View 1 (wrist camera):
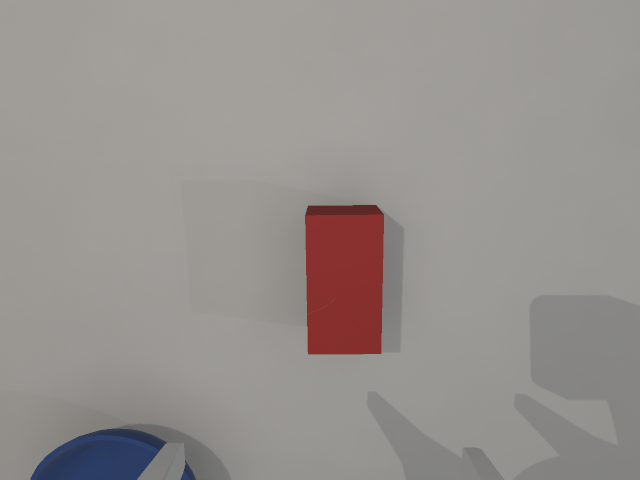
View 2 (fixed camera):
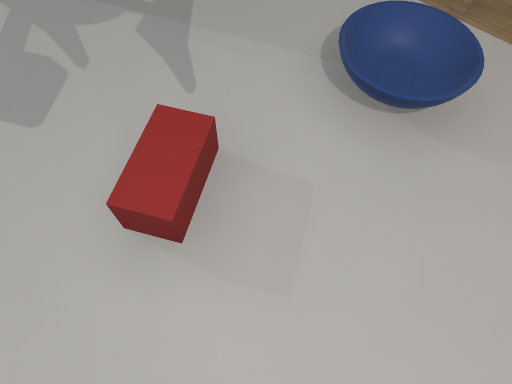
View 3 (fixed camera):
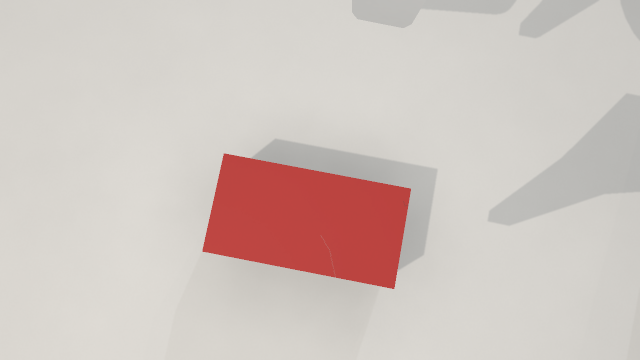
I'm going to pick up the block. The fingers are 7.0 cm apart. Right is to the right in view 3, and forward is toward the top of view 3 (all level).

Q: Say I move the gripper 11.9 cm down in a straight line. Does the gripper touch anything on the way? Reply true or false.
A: false
